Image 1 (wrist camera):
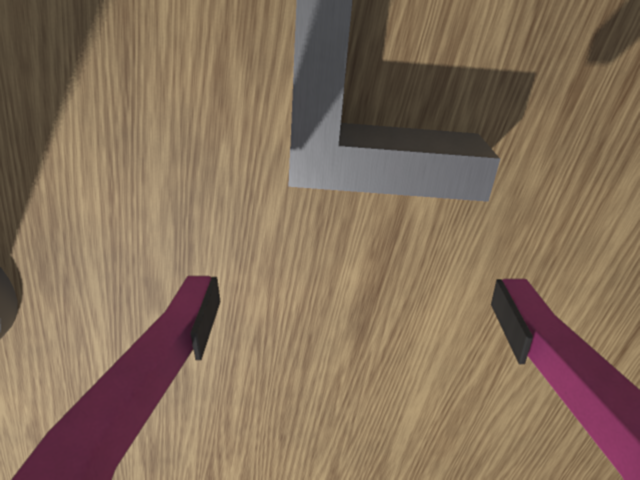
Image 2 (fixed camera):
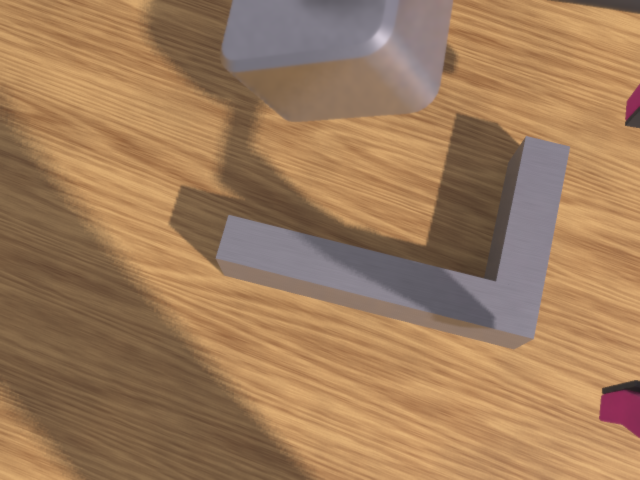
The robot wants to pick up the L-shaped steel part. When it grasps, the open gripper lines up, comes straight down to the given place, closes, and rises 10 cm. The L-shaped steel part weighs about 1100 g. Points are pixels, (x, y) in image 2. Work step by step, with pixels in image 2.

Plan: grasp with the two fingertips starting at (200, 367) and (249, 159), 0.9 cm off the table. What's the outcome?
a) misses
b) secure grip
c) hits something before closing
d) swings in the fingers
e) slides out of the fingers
Way in: clear.
The fingers overlap it by 2.5 cm from their tips.
Width at the pads: 1.9 cm
Once gripped, the pads press on it head-on.
Weight: about 1100 g
Center of mass: (425, 263), 8.9 cm horizontally from the middle of where it's gripped
That's more twist than the pads can resist.
Answer: d
